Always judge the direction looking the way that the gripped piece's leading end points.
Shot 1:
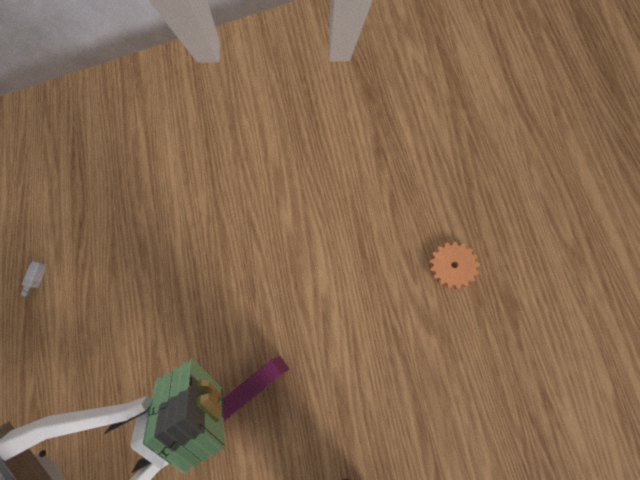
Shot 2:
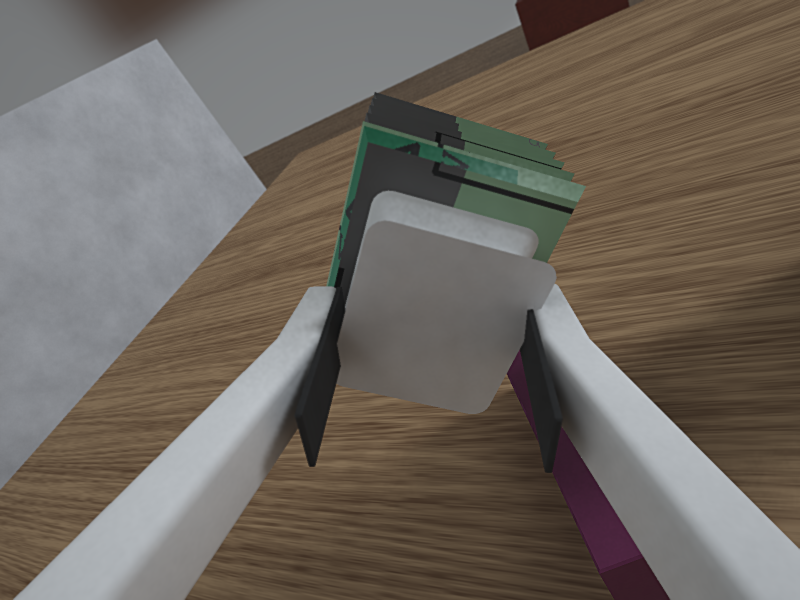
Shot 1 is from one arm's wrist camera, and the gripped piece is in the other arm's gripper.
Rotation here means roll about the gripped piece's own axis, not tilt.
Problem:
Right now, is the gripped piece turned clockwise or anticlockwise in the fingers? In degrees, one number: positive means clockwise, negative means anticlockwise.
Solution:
18.9
